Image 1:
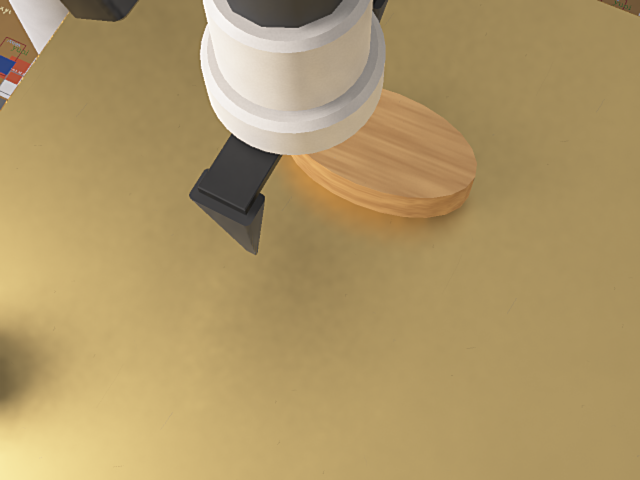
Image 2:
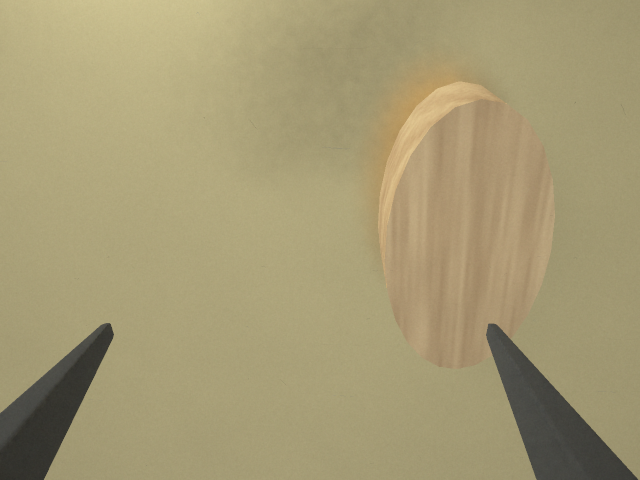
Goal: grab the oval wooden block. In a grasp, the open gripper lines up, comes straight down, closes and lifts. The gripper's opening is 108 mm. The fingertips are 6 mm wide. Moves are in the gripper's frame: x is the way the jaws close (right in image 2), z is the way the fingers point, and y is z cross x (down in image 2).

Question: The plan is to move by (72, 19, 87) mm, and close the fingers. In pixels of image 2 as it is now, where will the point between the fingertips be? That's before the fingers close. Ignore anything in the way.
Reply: (465, 236)

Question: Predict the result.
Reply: It's held firmly, and lifts cleanly.
